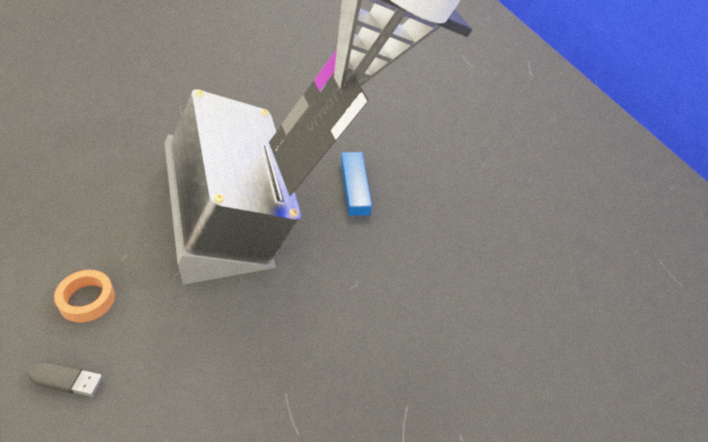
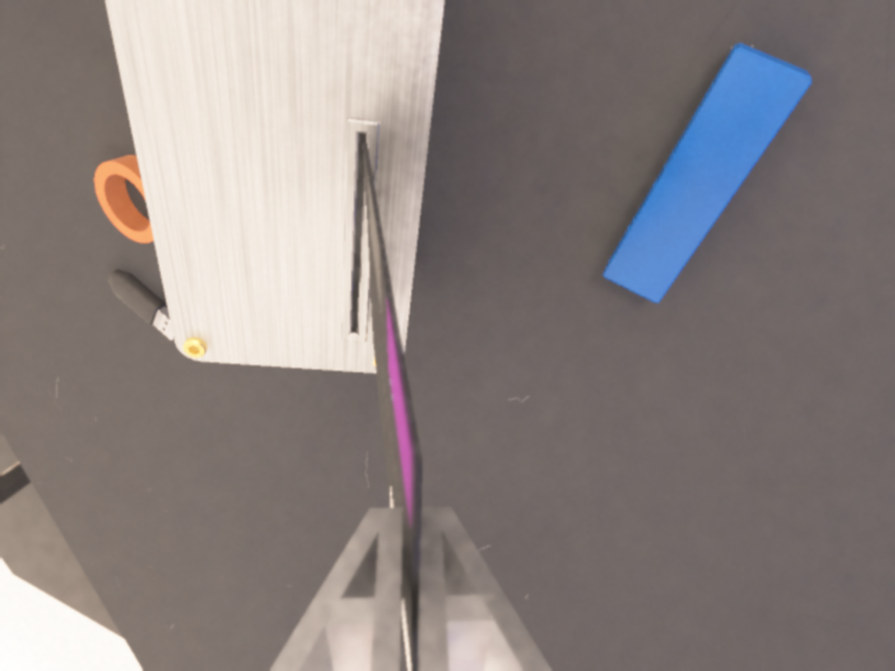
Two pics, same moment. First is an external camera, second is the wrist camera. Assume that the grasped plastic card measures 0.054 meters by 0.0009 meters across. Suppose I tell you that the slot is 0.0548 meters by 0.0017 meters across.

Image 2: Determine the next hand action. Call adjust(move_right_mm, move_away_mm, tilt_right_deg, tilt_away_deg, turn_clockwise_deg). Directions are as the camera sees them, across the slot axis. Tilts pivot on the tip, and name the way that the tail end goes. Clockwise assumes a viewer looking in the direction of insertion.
adjust(-3.3, 0.4, -7, 1, 5)
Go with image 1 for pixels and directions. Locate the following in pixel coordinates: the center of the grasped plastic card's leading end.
(278, 168)
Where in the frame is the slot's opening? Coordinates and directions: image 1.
(272, 171)
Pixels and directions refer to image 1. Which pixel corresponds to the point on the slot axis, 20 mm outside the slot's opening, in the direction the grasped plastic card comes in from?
(284, 150)
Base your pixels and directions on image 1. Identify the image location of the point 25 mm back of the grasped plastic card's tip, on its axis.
(298, 142)
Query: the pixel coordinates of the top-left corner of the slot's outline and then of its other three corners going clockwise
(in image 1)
(264, 146), (266, 146), (281, 198), (278, 198)
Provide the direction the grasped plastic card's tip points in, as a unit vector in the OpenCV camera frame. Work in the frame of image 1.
[-0.59, 0.65, 0.48]
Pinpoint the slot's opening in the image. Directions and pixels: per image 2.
(357, 246)
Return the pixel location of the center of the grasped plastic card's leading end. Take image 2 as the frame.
(370, 254)
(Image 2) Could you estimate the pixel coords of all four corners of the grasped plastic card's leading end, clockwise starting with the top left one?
(363, 148), (367, 148), (375, 337), (372, 337)
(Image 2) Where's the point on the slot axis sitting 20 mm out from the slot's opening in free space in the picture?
(350, 290)
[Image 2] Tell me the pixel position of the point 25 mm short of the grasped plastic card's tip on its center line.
(378, 314)
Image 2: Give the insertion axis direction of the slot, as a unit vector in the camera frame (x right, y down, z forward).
[-0.05, -0.61, 0.79]
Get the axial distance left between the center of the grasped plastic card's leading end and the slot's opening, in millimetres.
3.7
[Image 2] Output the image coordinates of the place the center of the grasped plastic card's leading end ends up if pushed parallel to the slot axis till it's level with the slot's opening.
(371, 247)
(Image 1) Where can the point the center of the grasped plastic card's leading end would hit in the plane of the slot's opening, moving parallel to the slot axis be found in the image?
(276, 172)
